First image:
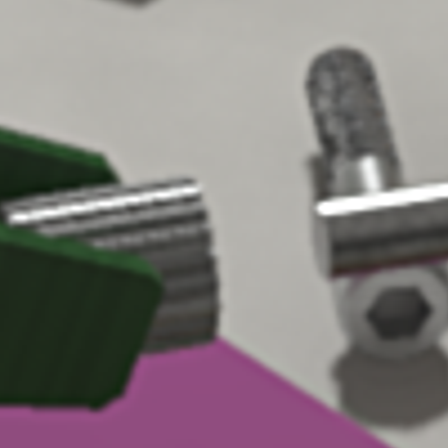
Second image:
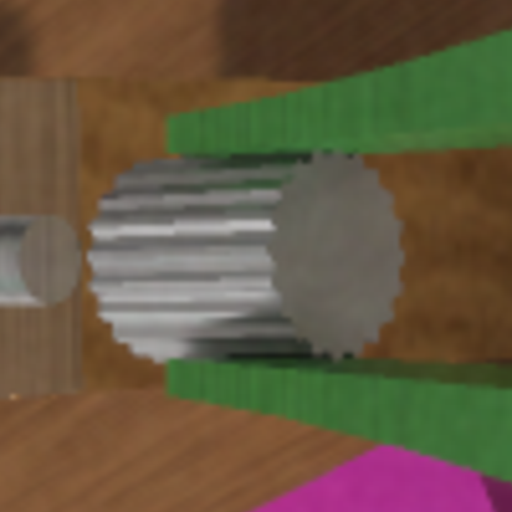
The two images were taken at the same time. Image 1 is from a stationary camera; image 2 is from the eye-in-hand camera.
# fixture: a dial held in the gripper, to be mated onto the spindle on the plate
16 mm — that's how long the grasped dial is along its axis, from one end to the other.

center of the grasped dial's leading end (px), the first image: (199, 259)
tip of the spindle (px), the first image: (320, 241)
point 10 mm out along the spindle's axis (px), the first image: (202, 259)
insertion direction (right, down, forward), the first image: [0.93, -0.09, 0.35]
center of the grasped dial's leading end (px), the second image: (156, 259)
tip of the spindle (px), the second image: (50, 259)
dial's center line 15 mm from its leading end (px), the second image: (329, 253)
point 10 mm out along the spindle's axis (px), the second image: (154, 259)
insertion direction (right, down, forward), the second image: [-0.60, 0.00, 0.80]
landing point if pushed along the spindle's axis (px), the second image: (50, 259)
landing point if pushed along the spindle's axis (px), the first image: (320, 241)
